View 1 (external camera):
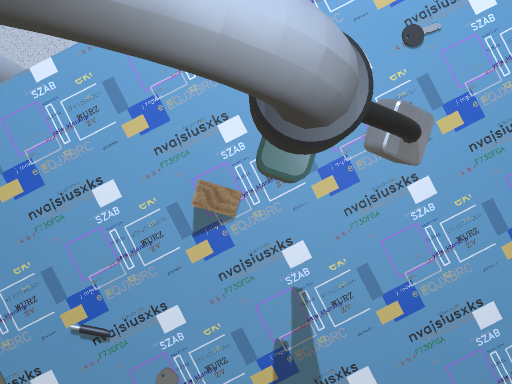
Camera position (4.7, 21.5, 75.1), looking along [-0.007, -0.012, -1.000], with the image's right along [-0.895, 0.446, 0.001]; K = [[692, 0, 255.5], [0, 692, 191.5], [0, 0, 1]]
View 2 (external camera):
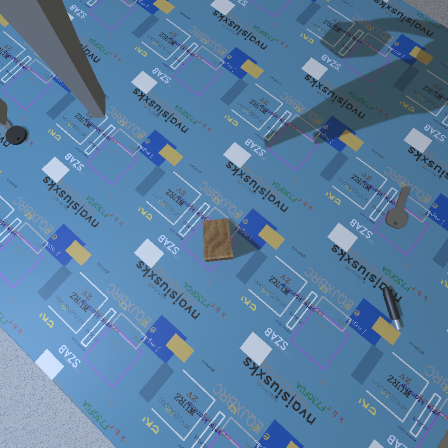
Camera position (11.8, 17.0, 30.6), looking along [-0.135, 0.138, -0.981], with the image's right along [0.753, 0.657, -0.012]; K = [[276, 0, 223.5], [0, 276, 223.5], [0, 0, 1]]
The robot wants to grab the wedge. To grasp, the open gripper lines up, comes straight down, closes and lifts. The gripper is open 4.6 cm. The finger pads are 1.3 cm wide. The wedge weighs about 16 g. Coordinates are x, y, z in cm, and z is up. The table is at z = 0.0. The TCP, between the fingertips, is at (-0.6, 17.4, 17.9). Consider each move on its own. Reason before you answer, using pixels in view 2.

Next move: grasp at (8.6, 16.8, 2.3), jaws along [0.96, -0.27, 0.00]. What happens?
Open fingertips: (190, 239) and (214, 277)
Their height above the table: 2.3 cm
Way in: clear.
The fingers overlap it by 1.2 cm from their tips.
They meet a corner or a slope.
That's too steep for friction to hold.
Answer: It slips out as the fingers close.

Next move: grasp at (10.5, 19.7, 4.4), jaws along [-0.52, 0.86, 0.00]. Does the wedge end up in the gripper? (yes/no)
Open fingertips: (231, 271) and (239, 223)
Their height above the table: 4.4 cm
Way in: clear.
Between the pads: nothing. They close 0.9 cm short of it.
Answer: no

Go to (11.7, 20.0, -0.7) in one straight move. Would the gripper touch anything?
Path of the gripper's tip: (51, 111) to (244, 256)
Height above the table: 17.9 cm to -0.7 cm
After 18.2 cm, a finger hits the wedge at (203, 248).
Answer: Yes

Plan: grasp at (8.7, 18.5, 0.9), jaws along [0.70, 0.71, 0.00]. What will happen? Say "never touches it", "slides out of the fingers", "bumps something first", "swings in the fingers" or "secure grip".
Open fingertips: (193, 249) and (235, 246)
Their height above the table: 0.9 cm
Way in: clear.
The fingers overlap it by 2.3 cm from their tips.
Width at the pads: 2.8 cm
Once gripped, the pads press on it head-on.
Weight: about 16 g
Center of mass: (217, 244), 0.3 cm horizontally from the middle of where it's gripped
The pads can hold that.
Answer: secure grip

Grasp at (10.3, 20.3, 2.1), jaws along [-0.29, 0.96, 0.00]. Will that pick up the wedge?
Open fingertips: (228, 265) and (246, 224)
Their height above the table: 2.1 cm
Way in: clear.
The fingers overlap it by 1.4 cm from their tips.
They meet a corner or a slope.
That's too steep for friction to hold.
Answer: No
